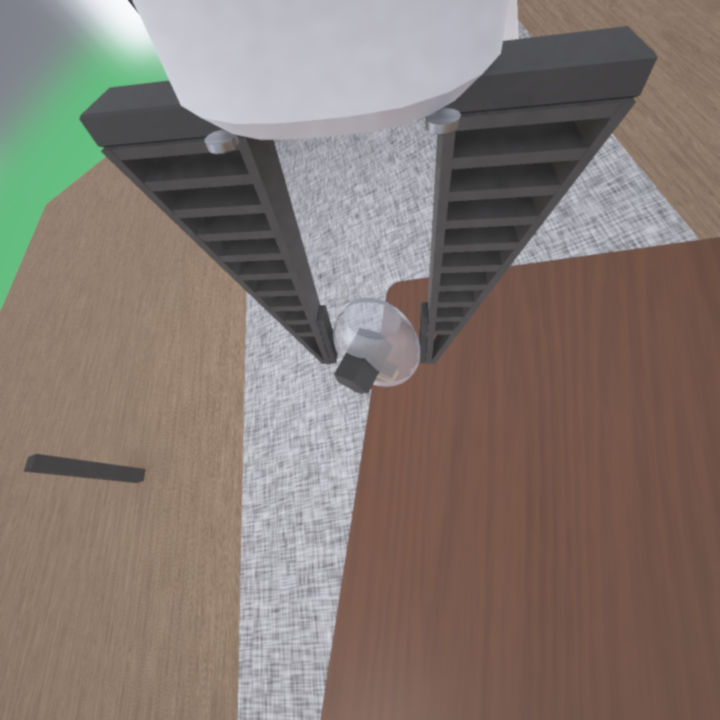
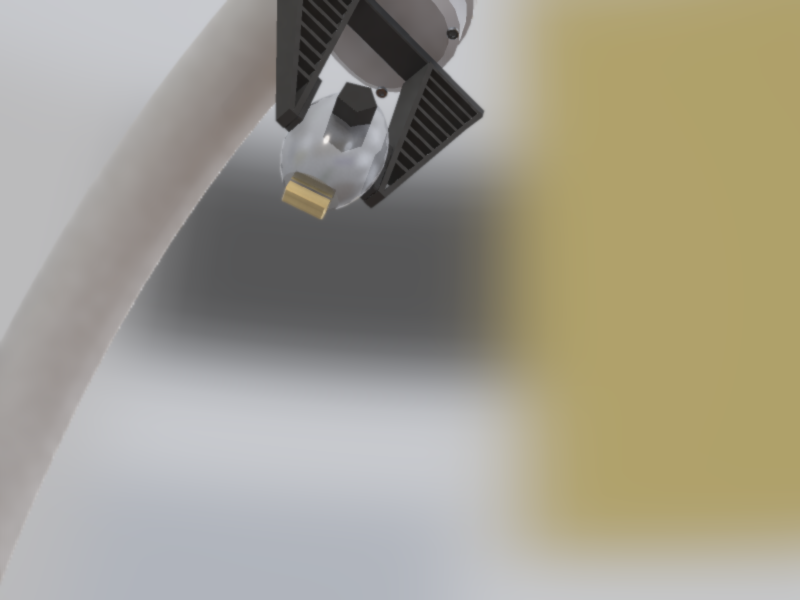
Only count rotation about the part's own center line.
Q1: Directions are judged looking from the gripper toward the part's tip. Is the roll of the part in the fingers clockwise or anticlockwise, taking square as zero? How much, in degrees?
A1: clockwise, 25°
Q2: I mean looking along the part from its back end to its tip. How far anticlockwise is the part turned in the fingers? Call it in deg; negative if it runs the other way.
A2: -25
